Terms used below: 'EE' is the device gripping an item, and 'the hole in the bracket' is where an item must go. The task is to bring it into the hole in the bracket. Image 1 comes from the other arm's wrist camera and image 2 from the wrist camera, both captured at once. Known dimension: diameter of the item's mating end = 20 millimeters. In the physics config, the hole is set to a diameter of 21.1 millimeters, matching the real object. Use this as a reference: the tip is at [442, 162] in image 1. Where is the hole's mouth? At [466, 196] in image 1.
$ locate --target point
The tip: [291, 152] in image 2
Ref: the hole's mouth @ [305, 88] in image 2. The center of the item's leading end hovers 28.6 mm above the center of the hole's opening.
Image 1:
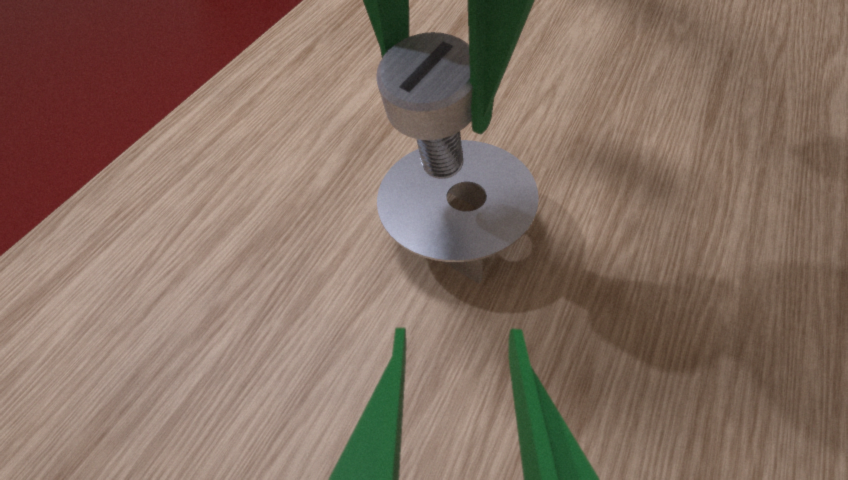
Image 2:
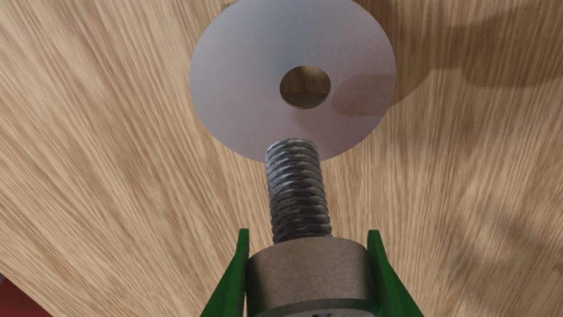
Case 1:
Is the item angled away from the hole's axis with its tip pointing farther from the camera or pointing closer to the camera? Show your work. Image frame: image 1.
If it were straight, the item would be seen about 46° from end-on
It's seen about 35° from end-on
Its rear end leans 46 - 35 = 11° closer to the camera, so its tip points farther from the camera
=> Farther
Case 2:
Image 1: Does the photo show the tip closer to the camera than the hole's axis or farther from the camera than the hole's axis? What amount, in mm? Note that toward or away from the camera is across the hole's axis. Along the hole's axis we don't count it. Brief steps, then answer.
Image 1: tip at [442, 162], hole at [466, 196]
Image 2: tip at [291, 152], hole at [305, 88]
Let g be the gap along the axis, d the offset away from image 1's camera, and s the offset to the right in image 1
s ≈ -11.0 mm
In image 1 it looks 16.1 mm out along the axis: 0.67 g + 0.74 d + 0.02 s = 16.1
In image 2 it looks 22.6 mm out along the axis: 0.54 g - 0.74 d - 0.39 s = 22.6
Solving: g = 28.6 mm, d = -3.9 mm
=> 3.9 mm closer
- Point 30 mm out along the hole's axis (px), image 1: [465, 153]
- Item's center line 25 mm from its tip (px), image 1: [437, 129]
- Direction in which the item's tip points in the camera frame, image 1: [0.13, 0.43, 0.89]
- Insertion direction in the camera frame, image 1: [0.08, 0.60, 0.79]
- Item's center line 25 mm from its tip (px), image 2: [299, 211]
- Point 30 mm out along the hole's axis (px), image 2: [310, 134]
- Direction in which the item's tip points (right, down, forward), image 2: [-0.10, -0.80, 0.59]
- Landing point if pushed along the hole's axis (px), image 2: [288, 107]
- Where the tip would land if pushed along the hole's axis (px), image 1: [445, 202]
